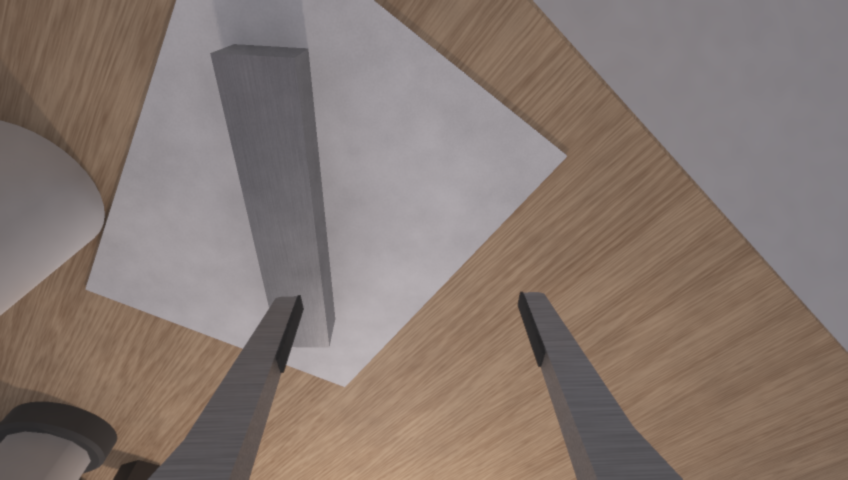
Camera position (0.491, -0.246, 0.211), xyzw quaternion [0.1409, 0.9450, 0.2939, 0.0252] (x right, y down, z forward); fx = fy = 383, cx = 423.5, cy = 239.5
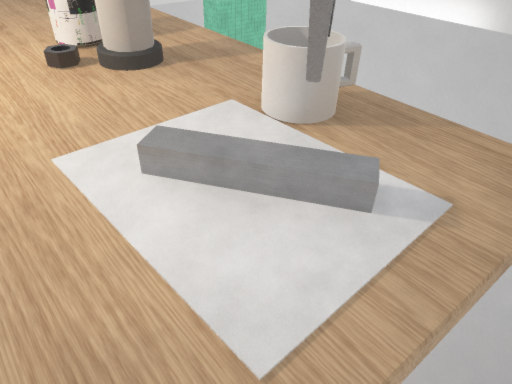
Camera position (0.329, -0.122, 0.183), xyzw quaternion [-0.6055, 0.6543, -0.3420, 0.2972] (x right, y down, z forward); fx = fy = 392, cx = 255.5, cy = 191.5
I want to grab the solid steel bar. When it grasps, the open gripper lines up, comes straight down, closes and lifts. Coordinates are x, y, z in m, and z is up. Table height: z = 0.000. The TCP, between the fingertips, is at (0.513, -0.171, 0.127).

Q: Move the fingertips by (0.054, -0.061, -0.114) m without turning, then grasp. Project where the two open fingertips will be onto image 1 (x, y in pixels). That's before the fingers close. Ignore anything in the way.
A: (192, 68) and (329, 68)

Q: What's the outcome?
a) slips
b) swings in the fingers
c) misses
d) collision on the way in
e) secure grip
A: b
